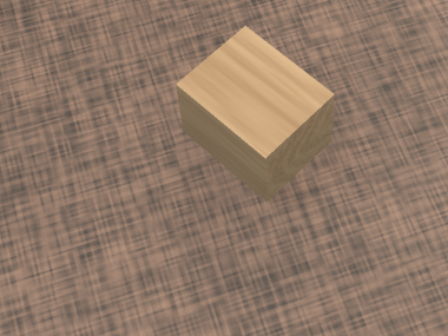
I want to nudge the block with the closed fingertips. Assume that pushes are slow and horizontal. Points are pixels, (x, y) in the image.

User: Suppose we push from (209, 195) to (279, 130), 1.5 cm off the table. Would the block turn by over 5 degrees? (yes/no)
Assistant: yes
